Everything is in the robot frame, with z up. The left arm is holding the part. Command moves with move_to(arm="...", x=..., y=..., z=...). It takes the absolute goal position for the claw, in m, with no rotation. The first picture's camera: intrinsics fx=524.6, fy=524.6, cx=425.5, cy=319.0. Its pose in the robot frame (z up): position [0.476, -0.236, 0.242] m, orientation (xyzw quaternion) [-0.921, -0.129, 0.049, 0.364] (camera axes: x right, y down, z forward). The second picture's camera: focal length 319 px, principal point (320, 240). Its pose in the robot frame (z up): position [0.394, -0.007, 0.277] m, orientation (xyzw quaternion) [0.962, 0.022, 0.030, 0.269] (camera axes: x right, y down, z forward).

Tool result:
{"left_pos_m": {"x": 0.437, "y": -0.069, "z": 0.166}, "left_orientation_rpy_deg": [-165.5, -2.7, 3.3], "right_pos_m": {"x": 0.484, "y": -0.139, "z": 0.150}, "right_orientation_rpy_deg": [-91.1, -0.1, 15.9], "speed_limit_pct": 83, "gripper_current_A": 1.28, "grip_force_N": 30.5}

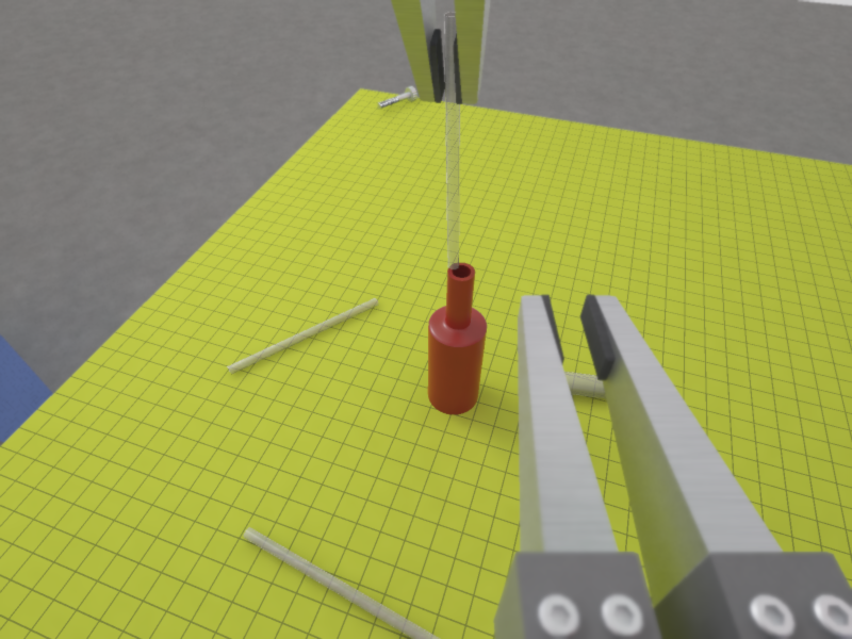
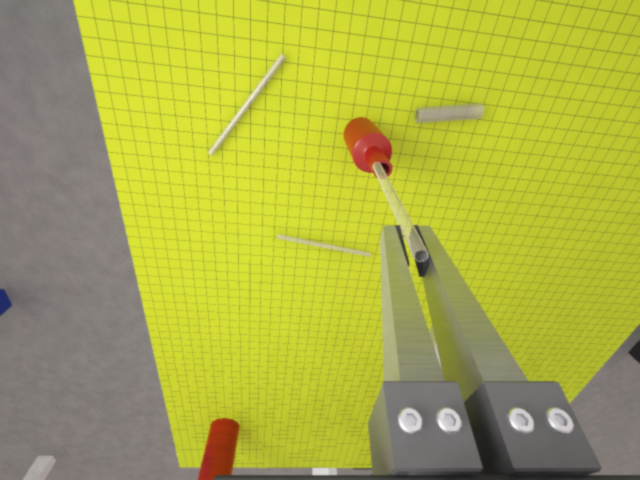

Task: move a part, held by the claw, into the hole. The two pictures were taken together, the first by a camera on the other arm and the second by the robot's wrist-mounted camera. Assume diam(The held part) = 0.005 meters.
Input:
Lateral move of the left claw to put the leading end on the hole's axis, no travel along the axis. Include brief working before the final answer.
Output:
Now at {"x": 0.437, "y": -0.069, "z": 0.166}
Move by {"x": 0.004, "y": -0.002, "z": 0.000}
x: 0.437 + 0.004 = 0.441
y: -0.069 - 0.002 = -0.071
z: 0.166 + 0.000 = 0.166
So: move_to(arm="left", x=0.441, y=-0.071, z=0.166)
